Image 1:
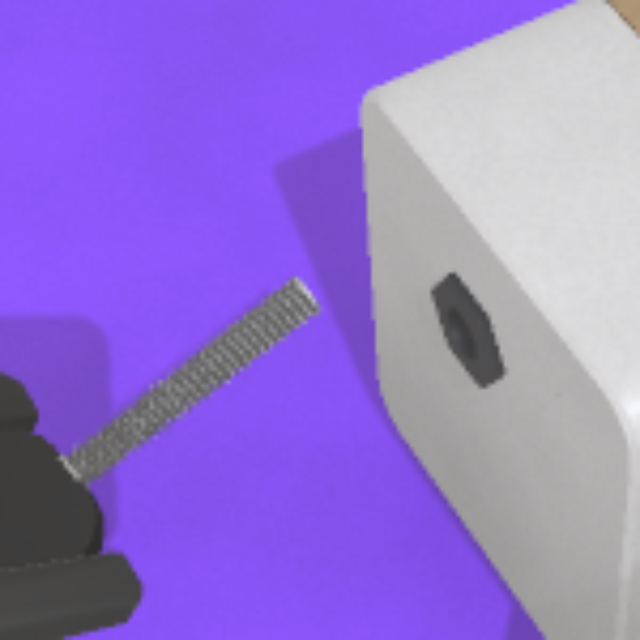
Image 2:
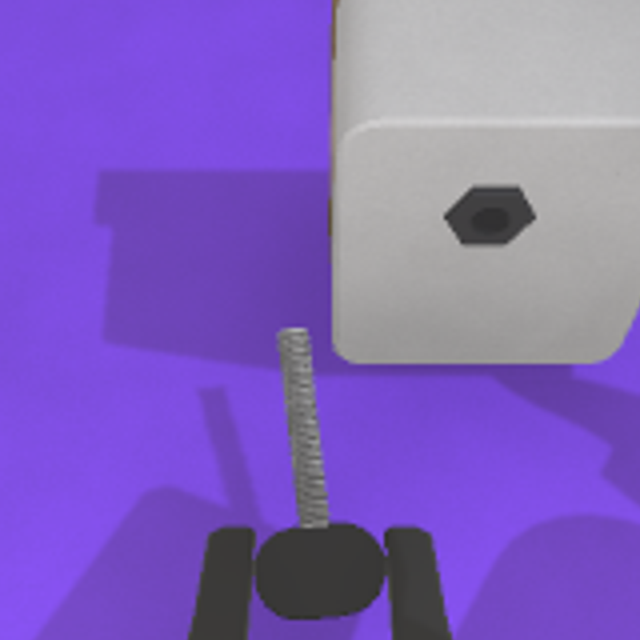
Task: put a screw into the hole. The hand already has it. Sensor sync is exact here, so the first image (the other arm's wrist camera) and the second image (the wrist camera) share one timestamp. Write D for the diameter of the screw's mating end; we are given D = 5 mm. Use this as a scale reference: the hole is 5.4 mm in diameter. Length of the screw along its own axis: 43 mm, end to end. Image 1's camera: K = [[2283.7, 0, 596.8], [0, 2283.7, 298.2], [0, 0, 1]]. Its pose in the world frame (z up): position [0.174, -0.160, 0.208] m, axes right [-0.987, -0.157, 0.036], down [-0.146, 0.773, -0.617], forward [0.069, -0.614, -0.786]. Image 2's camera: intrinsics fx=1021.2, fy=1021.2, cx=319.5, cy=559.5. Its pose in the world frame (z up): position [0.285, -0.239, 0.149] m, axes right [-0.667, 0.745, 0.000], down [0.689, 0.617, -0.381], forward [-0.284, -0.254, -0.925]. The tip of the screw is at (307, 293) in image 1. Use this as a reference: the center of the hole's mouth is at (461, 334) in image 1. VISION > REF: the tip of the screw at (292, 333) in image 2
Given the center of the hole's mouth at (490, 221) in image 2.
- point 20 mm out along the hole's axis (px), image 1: (267, 427)
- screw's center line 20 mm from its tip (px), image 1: (153, 412)
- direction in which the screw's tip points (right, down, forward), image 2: [-0.11, -0.98, 0.16]
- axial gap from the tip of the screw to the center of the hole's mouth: 0.30 cm
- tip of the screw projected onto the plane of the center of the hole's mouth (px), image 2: (292, 317)
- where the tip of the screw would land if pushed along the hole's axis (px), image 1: (333, 281)

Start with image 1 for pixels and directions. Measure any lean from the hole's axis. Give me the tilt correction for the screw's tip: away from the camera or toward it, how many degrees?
Away from the camera, 7°

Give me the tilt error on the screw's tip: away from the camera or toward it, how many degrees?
Toward the camera, 7°

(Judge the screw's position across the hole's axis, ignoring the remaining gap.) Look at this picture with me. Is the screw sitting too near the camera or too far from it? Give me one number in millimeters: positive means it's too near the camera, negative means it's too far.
-32.7 mm

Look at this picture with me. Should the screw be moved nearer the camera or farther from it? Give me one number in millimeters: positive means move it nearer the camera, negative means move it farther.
+32.7 mm

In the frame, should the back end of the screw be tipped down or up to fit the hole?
up
